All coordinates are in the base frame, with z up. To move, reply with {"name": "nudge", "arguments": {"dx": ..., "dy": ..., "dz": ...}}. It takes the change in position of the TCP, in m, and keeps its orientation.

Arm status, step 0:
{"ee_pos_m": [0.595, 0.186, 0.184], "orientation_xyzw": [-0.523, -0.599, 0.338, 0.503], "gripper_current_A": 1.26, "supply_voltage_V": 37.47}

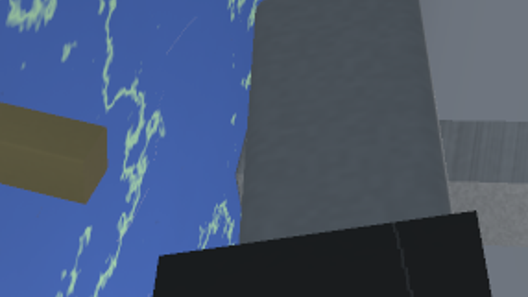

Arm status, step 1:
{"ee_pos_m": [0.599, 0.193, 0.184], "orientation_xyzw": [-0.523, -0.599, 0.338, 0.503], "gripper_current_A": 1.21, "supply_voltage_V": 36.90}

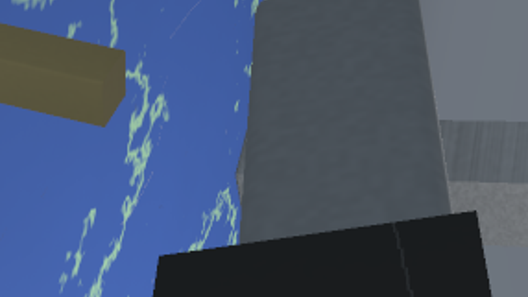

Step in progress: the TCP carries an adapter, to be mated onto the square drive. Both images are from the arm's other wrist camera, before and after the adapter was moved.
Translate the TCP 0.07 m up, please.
{"name": "nudge", "arguments": {"dx": 0.000, "dy": 0.000, "dz": 0.070}}
